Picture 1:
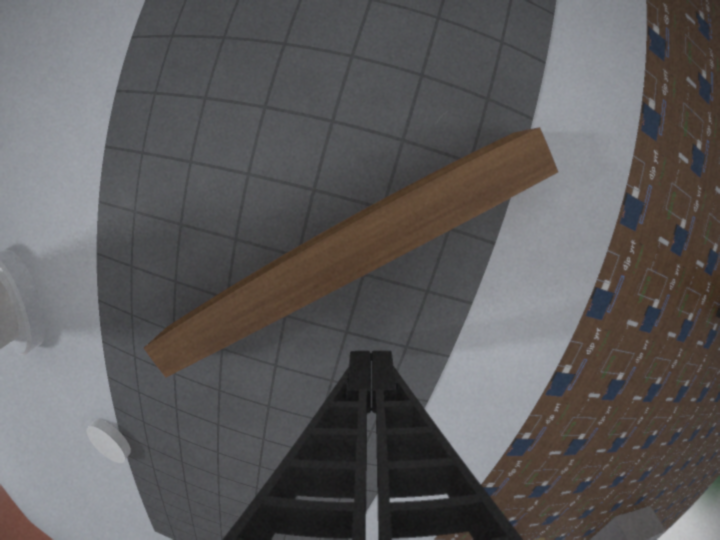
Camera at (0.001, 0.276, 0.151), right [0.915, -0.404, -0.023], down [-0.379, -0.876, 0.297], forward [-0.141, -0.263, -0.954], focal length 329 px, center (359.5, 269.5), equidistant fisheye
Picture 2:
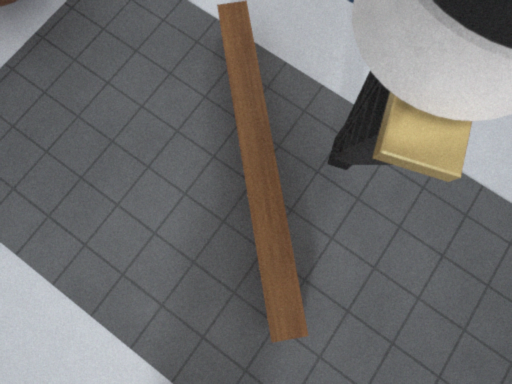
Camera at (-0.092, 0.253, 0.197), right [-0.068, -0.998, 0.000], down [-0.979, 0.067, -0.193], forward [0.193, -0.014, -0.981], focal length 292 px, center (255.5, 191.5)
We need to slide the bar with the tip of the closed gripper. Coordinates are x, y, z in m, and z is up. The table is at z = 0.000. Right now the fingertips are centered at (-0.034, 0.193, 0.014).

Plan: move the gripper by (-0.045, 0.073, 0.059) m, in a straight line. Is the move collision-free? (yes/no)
yes

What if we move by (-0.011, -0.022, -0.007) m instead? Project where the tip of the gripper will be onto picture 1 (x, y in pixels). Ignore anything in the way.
(368, 391)

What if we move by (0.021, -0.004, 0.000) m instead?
(413, 353)

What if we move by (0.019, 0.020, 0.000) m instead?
(392, 315)

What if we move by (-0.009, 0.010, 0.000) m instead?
(347, 352)
